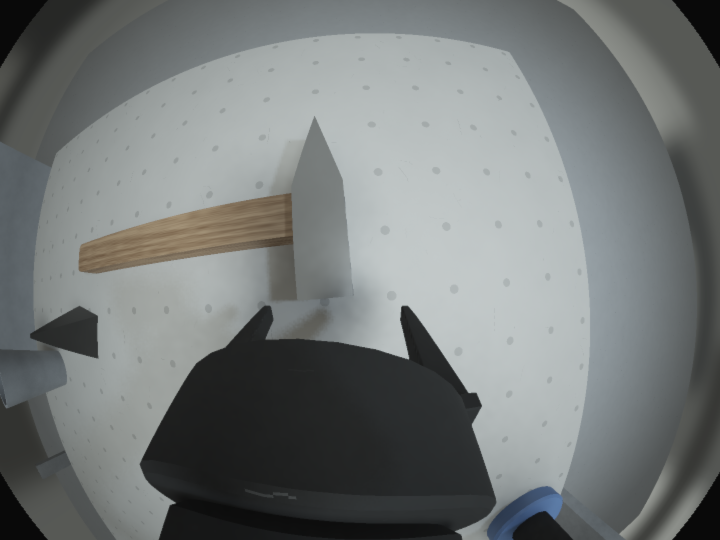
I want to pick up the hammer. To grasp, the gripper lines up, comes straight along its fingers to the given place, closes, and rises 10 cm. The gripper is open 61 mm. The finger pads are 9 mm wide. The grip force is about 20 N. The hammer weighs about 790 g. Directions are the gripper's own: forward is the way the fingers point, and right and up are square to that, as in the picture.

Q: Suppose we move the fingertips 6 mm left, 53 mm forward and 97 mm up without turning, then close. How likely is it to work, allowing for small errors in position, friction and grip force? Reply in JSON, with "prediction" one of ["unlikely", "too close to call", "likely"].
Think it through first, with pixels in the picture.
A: Open fingertips: [275, 115] and [380, 110]
Their height above the table: 53 mm
Way in: clear.
Between the pads: nothing. They close 23 mm short of it.
Answer: {"prediction": "unlikely"}

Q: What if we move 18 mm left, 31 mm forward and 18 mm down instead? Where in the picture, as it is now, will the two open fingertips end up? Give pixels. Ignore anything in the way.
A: [263, 308] and [360, 309]

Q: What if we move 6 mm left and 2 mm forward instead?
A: [262, 310] and [388, 310]
